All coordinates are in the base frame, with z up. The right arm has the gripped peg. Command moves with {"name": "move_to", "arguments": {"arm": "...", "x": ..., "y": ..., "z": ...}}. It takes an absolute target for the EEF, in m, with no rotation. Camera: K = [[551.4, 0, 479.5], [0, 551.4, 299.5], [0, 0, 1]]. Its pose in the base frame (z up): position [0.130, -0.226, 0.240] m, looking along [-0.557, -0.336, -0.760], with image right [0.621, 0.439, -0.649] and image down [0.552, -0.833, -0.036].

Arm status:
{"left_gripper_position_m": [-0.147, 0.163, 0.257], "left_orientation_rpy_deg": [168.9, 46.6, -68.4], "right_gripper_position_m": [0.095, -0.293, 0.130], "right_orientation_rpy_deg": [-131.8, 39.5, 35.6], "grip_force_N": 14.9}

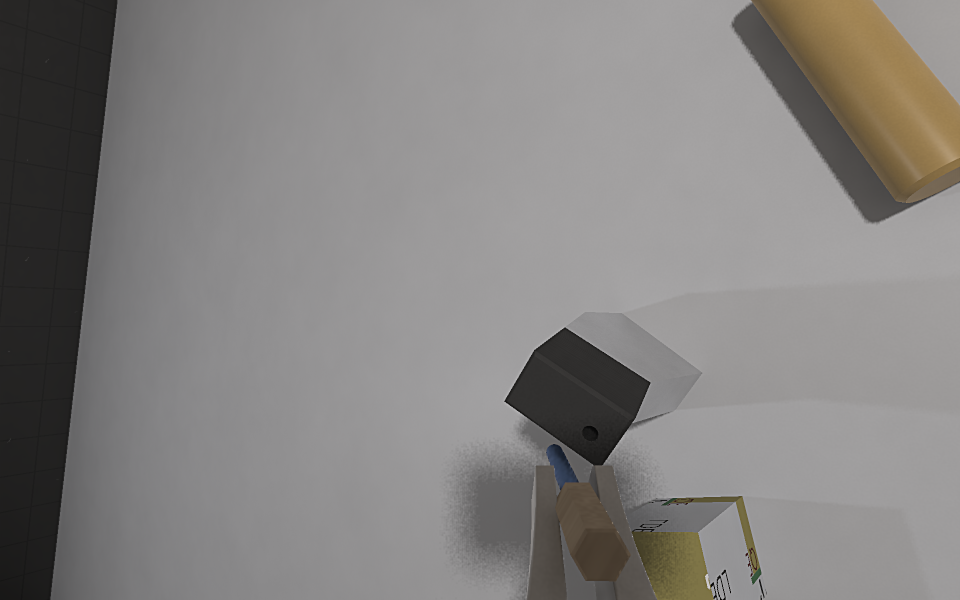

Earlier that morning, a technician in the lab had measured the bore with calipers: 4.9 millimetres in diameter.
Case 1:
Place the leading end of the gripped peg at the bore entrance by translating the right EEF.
{"name": "move_to", "arguments": {"arm": "right", "x": 0.095, "y": -0.290, "z": 0.113}}
